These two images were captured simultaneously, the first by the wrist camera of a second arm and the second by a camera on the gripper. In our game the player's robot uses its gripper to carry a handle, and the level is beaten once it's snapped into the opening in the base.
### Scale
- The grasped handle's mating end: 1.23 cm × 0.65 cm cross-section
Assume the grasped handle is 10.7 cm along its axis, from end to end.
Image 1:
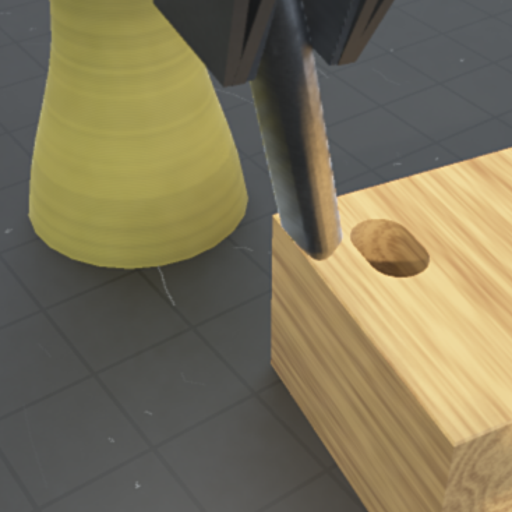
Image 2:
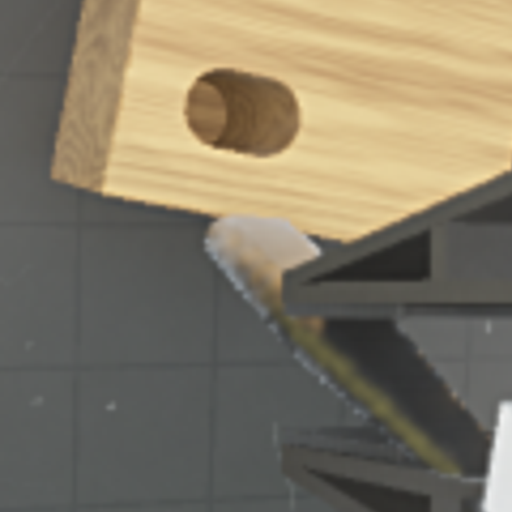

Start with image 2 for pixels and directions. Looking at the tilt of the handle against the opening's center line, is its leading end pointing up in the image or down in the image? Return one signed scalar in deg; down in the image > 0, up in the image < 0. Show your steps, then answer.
Leading end at (242, 231)
50 mm back along its center line: (379, 372)
If it were straight, that would be at (394, 275)
The difference has a component of 99.3 px down in the image
At about 9.89 px/mm, that's 99.3 / 9.89 = 10.0 mm
Its back end leans asin(10.0 / 50) = 12° that way, so its leading end points up in the image
=> -12
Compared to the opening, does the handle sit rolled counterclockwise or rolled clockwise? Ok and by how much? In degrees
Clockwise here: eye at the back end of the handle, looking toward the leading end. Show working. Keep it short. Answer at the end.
Across its leading end, its midline runs from (241, 245) to (244, 217)
Matched to the opening, that would run from (238, 245) to (246, 217)
So it's rolled about 10° counterclockwise
=> counterclockwise, 10°
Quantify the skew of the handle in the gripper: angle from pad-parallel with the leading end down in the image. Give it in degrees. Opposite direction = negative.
-19
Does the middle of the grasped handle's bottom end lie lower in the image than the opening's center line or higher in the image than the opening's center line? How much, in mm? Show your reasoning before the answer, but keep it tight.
Leading end at (242, 231), opening at (243, 113)
Gap along the axis ≈ 6.4 mm
Pushed straight in, it lands at (228, 227)
Its miss has a component of 115.2 px down in the image
Scale that way ≈ 7.36 px/mm
Offset = 115.2 / 7.36 = 15.7 mm
=> lower, 15.7 mm
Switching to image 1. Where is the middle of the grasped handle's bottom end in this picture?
(314, 246)
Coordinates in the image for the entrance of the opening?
(389, 247)
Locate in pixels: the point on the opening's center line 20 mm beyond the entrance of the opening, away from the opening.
(400, 151)
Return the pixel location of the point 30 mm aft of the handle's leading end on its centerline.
(286, 99)
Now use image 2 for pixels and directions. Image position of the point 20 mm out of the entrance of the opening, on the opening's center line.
(292, 114)
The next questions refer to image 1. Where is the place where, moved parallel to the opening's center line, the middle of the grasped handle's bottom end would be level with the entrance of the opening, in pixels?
(313, 275)
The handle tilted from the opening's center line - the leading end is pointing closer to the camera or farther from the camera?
farther
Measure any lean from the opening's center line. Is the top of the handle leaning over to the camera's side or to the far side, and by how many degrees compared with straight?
To the camera's side, 7 degrees.
